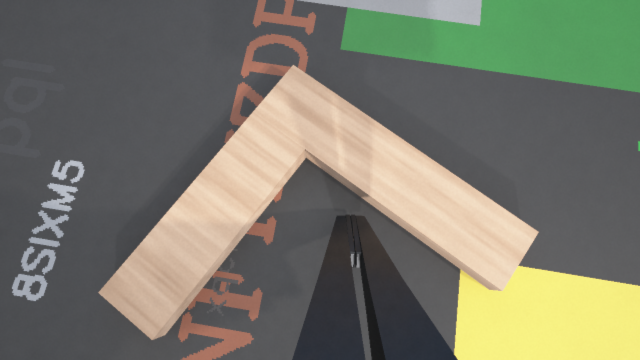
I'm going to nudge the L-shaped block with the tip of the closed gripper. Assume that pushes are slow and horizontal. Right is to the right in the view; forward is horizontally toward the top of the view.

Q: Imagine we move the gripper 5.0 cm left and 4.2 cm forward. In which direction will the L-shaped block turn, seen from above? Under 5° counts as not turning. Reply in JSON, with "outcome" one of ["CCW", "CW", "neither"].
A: {"outcome": "neither"}
